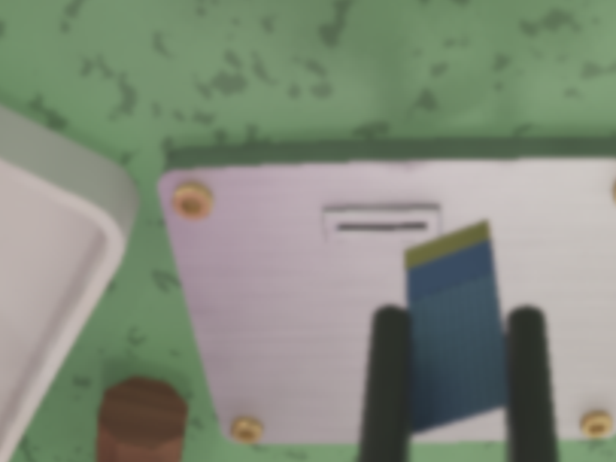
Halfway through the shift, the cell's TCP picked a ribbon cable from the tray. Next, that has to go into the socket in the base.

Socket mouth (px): (381, 228)
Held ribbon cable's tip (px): (446, 235)
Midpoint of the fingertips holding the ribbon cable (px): (458, 343)
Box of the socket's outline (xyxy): [337, 223, 426, 232]
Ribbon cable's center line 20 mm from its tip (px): (456, 346)
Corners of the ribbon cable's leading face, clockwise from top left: (403, 249), (488, 218), (490, 221), (405, 253)
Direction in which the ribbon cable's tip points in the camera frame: [-0.06, -0.78, 0.62]
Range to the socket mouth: 15.2 cm
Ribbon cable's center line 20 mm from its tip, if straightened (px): (449, 337)
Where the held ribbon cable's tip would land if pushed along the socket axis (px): (444, 186)
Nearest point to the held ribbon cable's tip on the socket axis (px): (379, 278)
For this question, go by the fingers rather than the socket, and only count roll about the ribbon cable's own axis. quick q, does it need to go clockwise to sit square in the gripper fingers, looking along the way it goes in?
yes
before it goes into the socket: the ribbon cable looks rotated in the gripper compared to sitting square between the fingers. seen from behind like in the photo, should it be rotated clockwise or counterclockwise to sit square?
clockwise
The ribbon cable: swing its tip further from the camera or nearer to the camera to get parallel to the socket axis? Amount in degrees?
Further, 5°
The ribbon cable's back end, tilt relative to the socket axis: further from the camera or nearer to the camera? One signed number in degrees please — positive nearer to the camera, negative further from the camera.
-5
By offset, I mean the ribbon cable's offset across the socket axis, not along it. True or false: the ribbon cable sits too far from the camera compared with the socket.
False
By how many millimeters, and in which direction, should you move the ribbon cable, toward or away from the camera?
8.3 mm away from the camera
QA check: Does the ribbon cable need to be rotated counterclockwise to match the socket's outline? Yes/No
No
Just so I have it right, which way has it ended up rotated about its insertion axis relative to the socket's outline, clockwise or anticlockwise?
Anticlockwise
